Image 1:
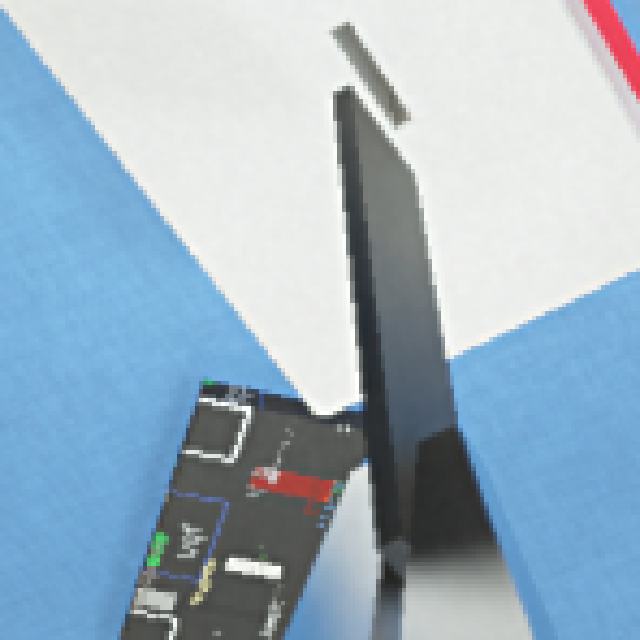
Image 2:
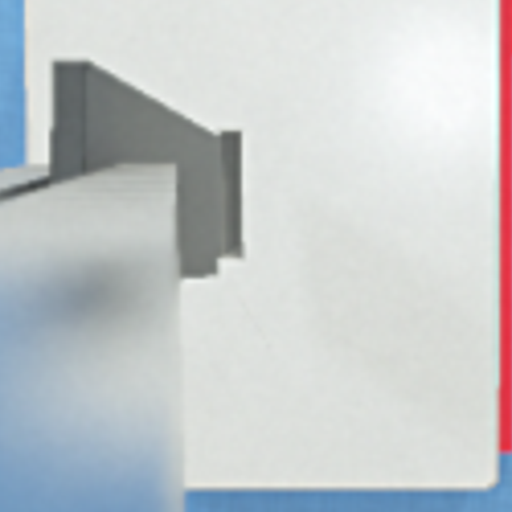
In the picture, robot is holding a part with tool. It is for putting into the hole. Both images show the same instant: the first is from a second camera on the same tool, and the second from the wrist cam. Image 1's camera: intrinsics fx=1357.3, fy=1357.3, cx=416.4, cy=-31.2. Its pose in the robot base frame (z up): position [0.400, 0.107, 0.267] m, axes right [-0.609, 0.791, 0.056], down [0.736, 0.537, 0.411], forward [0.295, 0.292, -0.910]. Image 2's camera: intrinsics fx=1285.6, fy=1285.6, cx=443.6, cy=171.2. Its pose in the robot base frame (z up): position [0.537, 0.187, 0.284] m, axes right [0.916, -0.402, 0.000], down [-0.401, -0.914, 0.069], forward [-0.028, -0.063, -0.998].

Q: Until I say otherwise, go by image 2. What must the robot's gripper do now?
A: Tilt the part's rear end 8 degrees down in the image, pivoting on its tip. Then guide it straight in.

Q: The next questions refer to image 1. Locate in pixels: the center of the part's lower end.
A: x=375, y=134

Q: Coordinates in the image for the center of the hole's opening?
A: x=371, y=77

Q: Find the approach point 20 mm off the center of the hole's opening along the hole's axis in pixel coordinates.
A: x=374, y=134

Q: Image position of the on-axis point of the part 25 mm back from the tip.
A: x=388, y=235

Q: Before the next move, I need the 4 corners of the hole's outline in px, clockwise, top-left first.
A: x=328, y=31, x=349, y=21, x=413, y=120, x=393, y=130

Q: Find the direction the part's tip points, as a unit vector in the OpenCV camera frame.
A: [-0.11, -0.52, 0.85]

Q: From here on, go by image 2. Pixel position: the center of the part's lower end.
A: x=210, y=206

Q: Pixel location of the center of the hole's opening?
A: x=230, y=195

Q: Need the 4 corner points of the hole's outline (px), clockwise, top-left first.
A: x=218, y=130, x=241, y=130, x=242, y=260, x=219, y=260

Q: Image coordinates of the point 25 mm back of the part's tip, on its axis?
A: x=181, y=199

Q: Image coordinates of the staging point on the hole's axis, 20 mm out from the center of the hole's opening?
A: x=210, y=206

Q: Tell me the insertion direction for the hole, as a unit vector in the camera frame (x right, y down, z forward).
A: [0.00, -0.07, 1.00]

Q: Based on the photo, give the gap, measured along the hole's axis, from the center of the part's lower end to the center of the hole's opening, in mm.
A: 20

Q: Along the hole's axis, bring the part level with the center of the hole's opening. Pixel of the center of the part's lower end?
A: x=230, y=195

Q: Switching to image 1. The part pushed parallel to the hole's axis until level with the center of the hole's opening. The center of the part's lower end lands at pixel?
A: x=372, y=76

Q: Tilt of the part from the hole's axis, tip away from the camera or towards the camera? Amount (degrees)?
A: 7 degrees towards
